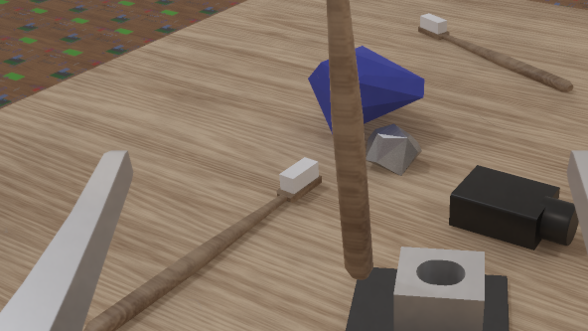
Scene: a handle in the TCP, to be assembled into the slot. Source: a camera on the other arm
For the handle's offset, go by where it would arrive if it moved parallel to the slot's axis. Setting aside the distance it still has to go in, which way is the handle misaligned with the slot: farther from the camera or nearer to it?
Nearer
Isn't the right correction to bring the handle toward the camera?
No
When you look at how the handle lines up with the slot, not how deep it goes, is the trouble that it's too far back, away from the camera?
No
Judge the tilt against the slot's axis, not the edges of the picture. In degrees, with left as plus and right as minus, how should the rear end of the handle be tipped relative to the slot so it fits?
-2°
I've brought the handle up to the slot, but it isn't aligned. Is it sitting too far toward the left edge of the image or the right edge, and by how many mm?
The left edge, 28 mm
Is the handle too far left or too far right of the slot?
left
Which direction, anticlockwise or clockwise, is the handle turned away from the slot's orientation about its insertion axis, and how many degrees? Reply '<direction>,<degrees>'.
clockwise,9
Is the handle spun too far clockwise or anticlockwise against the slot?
clockwise
